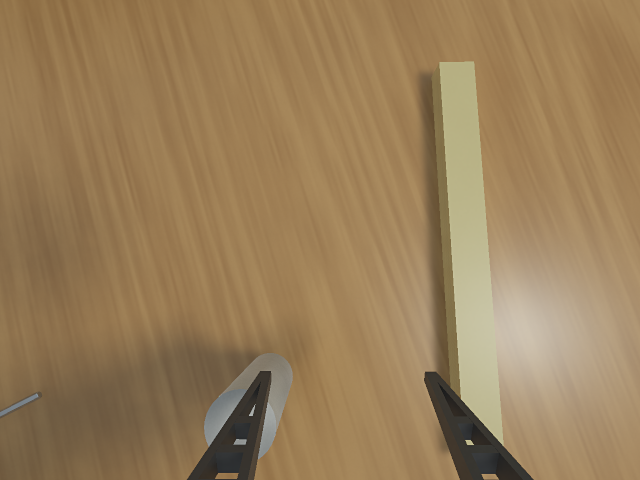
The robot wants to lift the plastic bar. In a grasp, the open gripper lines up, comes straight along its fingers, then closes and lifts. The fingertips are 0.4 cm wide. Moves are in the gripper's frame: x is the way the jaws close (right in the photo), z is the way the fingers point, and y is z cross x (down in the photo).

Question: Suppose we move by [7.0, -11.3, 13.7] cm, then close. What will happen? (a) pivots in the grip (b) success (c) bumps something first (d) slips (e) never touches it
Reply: b

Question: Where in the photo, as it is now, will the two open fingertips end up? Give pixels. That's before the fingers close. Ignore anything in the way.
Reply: [404, 81] and [496, 81]

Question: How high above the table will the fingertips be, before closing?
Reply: 1.0 cm
